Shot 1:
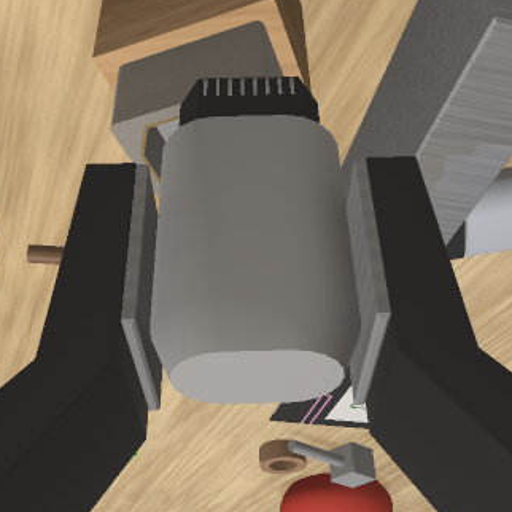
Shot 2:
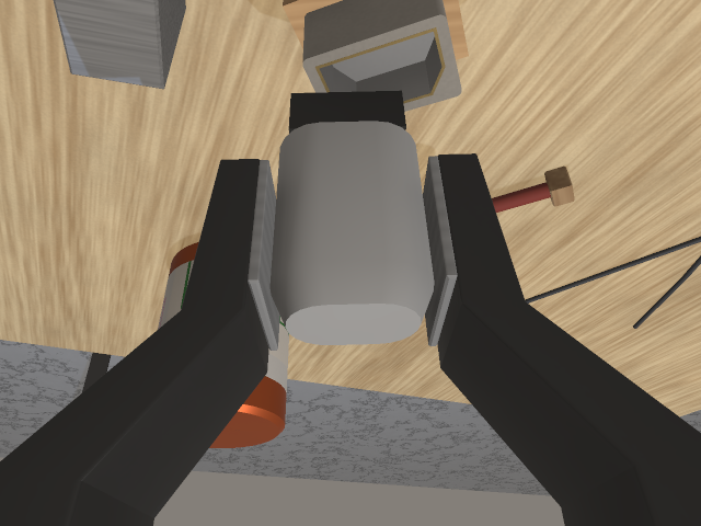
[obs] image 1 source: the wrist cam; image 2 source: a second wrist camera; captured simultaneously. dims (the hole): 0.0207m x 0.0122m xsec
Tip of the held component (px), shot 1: (249, 109)
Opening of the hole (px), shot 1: (205, 143)
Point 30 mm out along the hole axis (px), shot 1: (202, 298)
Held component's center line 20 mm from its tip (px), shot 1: (252, 210)
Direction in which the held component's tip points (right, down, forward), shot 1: [-0.02, -0.83, 0.56]
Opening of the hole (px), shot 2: (384, 78)
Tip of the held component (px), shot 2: (346, 116)
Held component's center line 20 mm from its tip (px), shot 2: (349, 194)
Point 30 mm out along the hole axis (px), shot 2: (396, 204)
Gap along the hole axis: 1.1 mm
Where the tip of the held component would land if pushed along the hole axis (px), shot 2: (346, 112)
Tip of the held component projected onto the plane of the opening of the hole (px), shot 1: (248, 104)

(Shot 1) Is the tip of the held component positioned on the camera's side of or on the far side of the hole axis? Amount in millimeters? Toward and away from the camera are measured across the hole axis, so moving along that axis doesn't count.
7.9 mm to the camera's side

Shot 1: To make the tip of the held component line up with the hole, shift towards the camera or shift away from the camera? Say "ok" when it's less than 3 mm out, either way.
Away

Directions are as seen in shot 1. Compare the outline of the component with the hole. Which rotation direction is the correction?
Counterclockwise

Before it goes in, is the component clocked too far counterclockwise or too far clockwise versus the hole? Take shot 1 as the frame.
clockwise

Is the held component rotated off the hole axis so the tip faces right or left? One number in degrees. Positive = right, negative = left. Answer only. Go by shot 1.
0
